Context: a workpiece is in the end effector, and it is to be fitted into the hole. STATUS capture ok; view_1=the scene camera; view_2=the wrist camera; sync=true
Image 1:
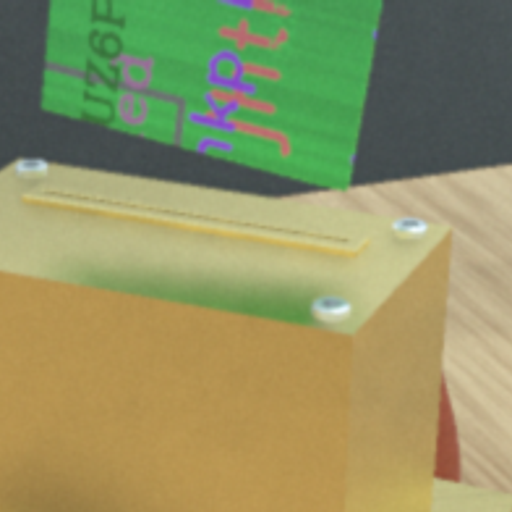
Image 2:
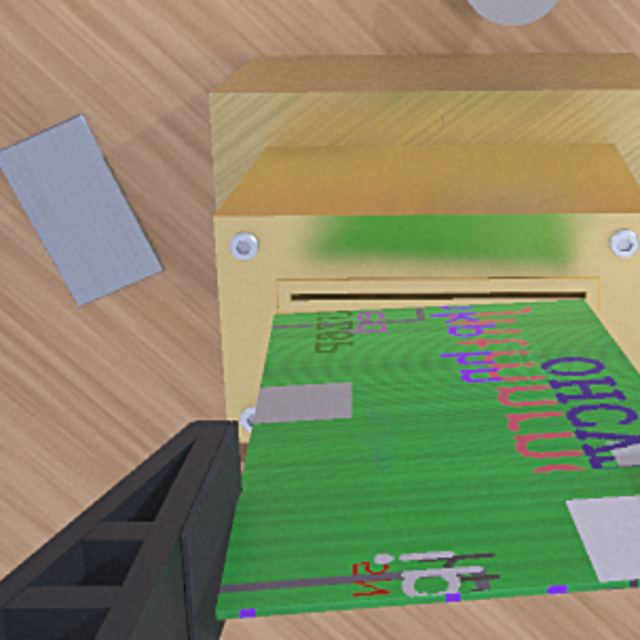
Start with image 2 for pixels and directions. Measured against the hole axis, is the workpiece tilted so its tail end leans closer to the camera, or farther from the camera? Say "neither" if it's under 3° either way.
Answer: closer
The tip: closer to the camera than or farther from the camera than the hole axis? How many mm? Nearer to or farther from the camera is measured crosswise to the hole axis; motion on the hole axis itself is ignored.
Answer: closer, 1.8 mm
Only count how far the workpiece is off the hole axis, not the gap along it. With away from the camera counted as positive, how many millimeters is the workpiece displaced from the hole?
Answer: -1.8 mm
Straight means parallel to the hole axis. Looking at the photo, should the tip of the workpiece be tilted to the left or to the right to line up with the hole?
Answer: To the right.
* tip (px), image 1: (190, 148)
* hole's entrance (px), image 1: (190, 214)
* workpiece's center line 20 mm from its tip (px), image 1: (207, 21)
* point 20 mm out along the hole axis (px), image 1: (189, 90)
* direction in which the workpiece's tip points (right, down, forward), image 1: [-0.13, 0.84, 0.53]
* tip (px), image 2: (431, 308)
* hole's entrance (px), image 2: (437, 296)
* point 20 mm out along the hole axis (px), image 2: (434, 342)
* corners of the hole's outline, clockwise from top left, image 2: (295, 294), (580, 292), (580, 298), (296, 301)
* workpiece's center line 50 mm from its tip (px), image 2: (464, 431)
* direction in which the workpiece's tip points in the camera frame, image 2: [-0.11, -0.15, 0.98]
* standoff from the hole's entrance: 10.1 mm
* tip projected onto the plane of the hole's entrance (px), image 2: (433, 287)
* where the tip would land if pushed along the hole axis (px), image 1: (191, 209)
